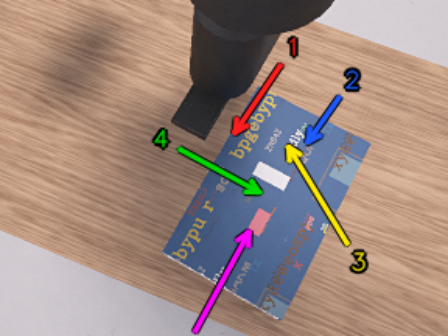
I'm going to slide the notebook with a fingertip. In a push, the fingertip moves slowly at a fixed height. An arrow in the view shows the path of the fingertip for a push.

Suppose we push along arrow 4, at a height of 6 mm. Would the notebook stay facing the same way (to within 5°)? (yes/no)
yes
